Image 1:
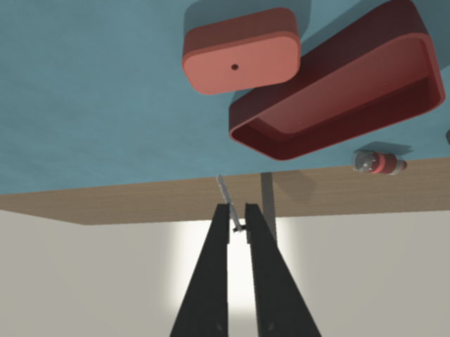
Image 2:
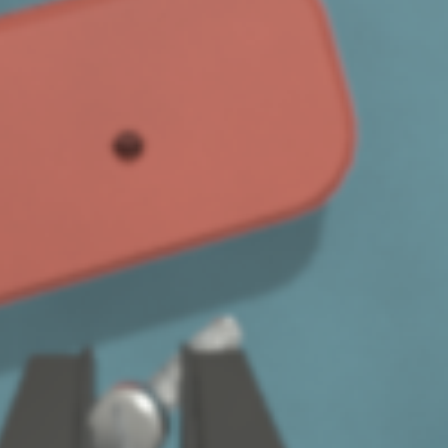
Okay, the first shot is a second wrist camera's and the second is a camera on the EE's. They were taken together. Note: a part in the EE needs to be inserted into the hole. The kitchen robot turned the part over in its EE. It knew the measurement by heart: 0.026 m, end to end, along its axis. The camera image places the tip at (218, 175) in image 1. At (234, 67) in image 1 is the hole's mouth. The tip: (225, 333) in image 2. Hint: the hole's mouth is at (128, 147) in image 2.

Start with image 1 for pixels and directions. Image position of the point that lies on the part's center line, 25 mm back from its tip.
(239, 229)
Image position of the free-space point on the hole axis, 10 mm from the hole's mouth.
(235, 80)
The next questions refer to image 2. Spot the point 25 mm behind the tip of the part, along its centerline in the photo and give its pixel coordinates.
(128, 426)
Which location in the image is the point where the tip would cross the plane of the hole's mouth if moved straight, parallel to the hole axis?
(191, 192)
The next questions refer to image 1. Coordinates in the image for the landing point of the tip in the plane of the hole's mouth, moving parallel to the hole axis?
(220, 58)
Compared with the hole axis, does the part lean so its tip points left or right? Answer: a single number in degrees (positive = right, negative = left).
-20
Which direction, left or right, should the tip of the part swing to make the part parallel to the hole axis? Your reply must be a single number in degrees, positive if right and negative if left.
+20
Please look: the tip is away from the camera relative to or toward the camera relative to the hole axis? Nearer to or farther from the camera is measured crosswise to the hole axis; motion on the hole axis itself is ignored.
Toward
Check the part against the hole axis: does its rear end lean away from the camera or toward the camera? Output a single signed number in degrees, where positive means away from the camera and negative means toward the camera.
0
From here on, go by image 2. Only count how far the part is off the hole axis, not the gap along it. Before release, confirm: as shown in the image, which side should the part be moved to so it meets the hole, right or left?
Left
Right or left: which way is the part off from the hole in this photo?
It's off to the right.
